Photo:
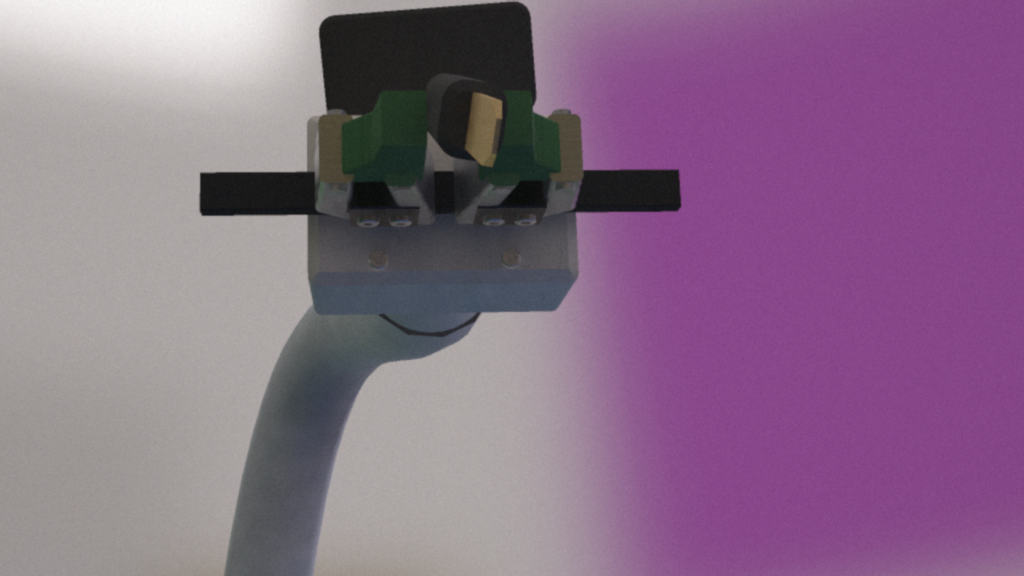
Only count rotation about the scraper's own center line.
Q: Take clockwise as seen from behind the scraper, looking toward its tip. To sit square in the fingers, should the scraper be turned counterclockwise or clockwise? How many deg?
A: 8° clockwise
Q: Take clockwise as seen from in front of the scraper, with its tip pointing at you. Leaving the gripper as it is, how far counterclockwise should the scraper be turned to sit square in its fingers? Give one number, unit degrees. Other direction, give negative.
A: 8
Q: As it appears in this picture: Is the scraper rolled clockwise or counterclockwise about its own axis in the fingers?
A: clockwise
